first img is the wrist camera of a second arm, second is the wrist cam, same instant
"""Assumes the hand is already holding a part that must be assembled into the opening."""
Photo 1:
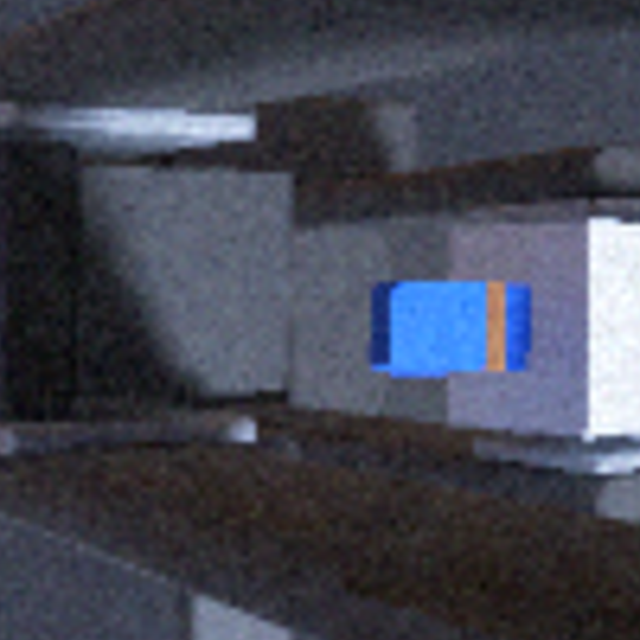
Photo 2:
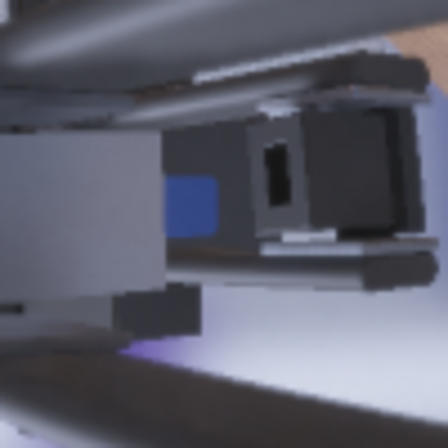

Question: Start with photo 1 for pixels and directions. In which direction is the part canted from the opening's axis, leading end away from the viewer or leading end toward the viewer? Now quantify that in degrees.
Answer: toward, 5°
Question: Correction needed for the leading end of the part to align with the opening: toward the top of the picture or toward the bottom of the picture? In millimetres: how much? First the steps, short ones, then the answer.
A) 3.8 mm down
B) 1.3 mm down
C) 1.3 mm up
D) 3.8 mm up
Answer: Leading end at (380, 326), opening at (250, 277)
Gap along the axis ≈ 11.8 mm
Pushed straight in, it lands at (254, 329)
Its miss has a component of 52.0 px toward the bottom of the picture
Scale that way ≈ 13.52 px/mm
Offset = 52.0 / 13.52 = 3.8 mm
So: D
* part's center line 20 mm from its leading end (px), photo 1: (548, 327)
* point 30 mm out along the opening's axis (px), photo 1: (544, 277)
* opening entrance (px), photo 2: (277, 174)
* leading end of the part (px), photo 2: (210, 205)
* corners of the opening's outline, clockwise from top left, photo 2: (264, 146), (285, 141), (291, 203), (269, 206)
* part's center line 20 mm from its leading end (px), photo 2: (88, 212)
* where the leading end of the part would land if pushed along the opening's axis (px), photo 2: (276, 203)
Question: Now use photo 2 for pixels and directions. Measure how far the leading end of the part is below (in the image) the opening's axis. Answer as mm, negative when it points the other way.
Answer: 3.9
